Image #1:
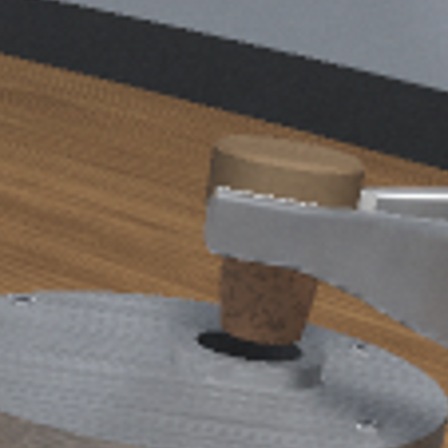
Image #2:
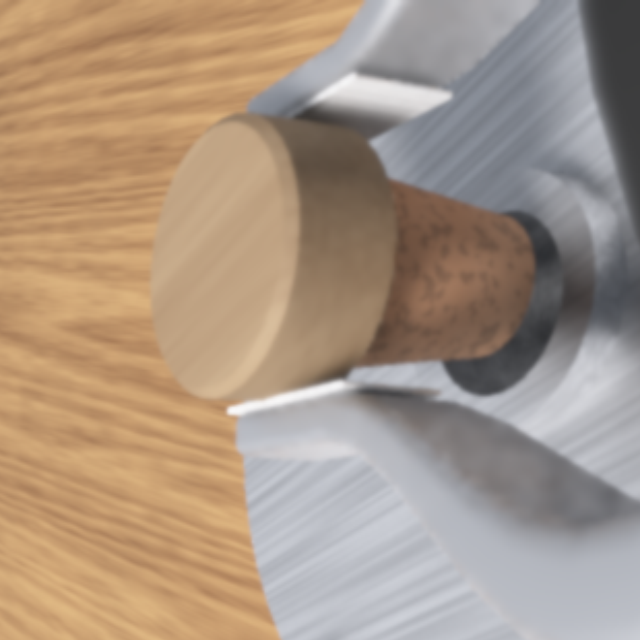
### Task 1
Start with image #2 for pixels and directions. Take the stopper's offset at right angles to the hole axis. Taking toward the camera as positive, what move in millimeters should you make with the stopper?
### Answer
-0.8 mm

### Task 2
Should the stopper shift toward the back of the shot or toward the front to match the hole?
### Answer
Toward the back

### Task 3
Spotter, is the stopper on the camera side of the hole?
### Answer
Yes

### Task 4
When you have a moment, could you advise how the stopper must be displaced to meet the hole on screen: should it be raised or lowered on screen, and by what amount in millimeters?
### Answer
Lowered, 1.8 mm

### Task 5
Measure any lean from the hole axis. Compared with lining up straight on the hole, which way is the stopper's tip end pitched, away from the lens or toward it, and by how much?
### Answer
Away from the lens, 2°
